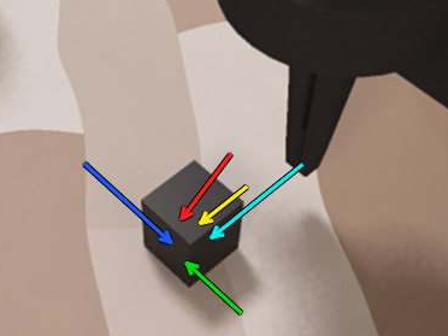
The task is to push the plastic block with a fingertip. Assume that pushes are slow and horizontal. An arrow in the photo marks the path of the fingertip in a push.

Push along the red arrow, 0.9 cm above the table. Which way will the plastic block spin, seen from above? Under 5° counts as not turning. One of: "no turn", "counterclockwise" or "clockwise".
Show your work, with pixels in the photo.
The push goes from [230, 155] to [182, 218].
In the photo, it goes mostly down.
The center of mass is at [191, 224]. Projected to the push's height, it's at [191, 235].
The push's line passes left of the center of mass.
Pushing down, left of the center of mass, turns it counterclockwise.
Answer: counterclockwise
